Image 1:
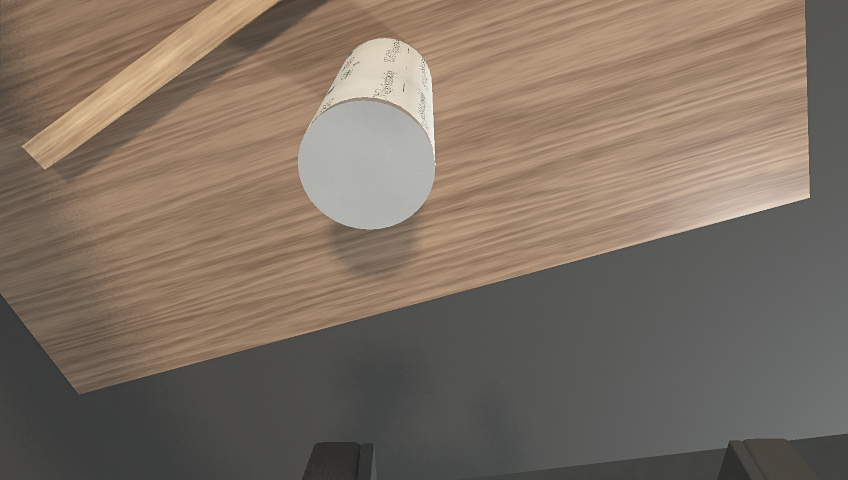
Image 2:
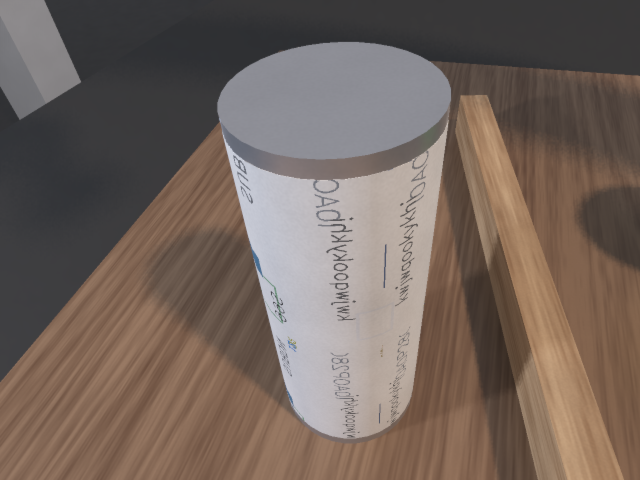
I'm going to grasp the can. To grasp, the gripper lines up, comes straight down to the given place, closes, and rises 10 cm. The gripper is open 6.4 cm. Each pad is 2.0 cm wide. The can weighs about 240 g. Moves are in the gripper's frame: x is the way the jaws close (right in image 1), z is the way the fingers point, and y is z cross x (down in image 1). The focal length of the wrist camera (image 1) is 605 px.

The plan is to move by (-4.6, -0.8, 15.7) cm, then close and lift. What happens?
It's held firmly, and lifts cleanly.
